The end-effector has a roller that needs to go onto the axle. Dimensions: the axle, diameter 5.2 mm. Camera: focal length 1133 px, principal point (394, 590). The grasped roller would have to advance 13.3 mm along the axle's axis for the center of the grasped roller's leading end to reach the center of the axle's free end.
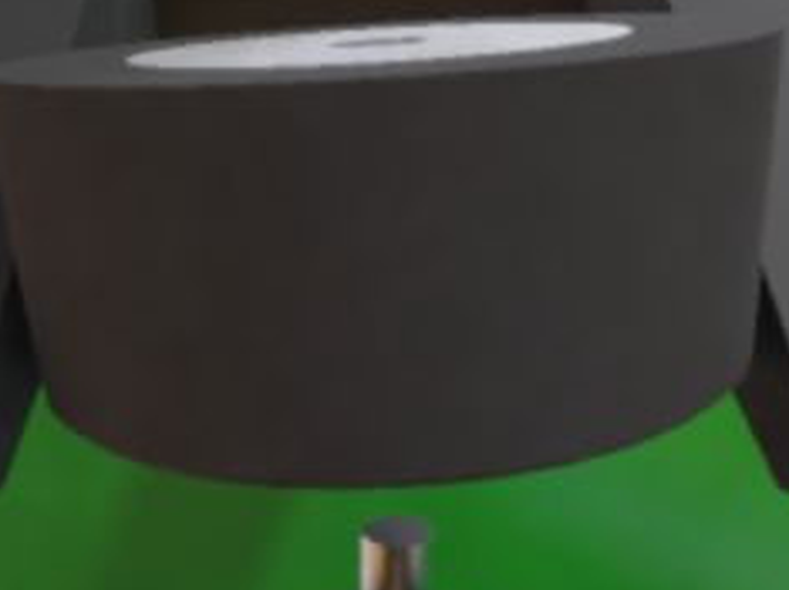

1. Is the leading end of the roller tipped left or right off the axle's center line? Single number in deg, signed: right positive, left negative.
+4

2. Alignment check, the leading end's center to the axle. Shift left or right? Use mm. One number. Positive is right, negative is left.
0

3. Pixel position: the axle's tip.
(397, 531)

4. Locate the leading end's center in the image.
(395, 354)

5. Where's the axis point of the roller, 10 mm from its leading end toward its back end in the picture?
(386, 202)

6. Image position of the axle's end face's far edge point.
(397, 516)

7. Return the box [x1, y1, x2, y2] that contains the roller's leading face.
[49, 271, 746, 496]

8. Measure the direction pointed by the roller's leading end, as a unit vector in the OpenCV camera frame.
[0.05, 0.87, 0.49]

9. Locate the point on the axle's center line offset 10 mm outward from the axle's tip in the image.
(400, 402)

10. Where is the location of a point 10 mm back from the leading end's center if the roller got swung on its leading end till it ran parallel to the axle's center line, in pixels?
(398, 202)

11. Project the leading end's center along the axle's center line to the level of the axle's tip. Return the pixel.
(391, 531)

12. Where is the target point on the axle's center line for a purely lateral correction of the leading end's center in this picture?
(401, 355)
